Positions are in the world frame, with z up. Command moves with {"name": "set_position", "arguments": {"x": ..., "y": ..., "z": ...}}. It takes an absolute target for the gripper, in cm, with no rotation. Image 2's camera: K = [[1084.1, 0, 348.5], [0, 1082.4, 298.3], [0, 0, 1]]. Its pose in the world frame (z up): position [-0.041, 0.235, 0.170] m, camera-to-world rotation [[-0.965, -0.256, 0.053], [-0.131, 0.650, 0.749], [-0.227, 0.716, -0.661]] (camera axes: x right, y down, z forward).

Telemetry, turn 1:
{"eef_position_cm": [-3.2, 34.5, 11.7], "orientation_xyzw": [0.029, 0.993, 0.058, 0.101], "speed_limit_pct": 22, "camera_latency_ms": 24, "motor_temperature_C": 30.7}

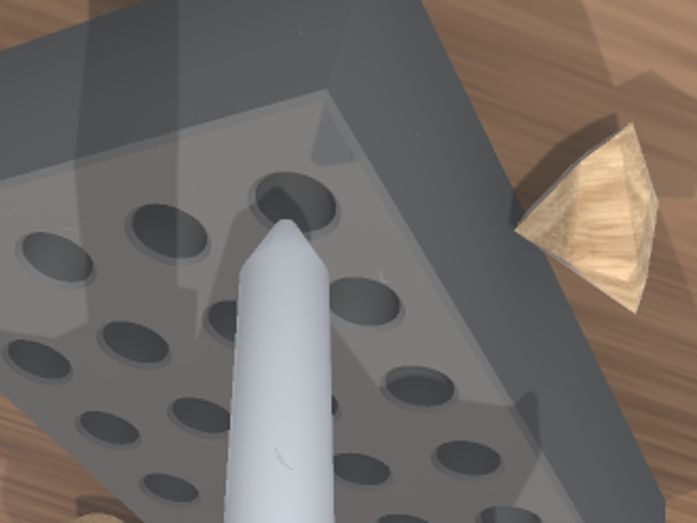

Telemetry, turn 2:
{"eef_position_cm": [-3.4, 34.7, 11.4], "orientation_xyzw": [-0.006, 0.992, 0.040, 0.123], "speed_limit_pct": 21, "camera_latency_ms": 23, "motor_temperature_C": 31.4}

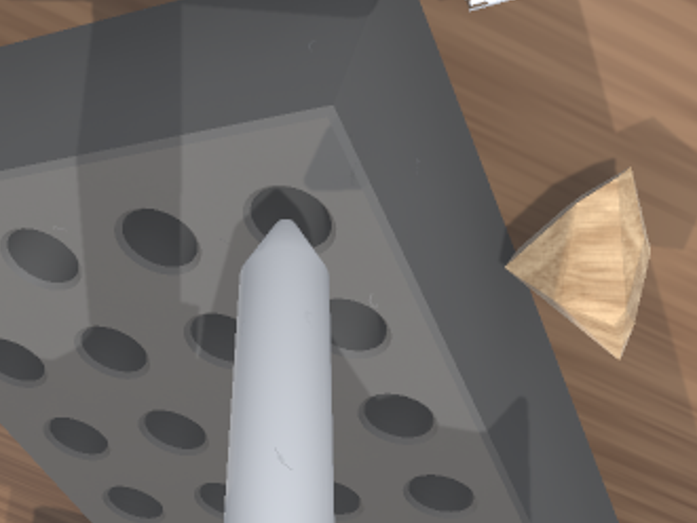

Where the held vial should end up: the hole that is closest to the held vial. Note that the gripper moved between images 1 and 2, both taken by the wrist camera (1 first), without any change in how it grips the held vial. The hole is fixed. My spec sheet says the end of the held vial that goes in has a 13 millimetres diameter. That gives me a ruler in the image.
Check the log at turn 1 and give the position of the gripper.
[-3.2, 34.5, 11.7]

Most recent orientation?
[-0.006, 0.992, 0.040, 0.123]
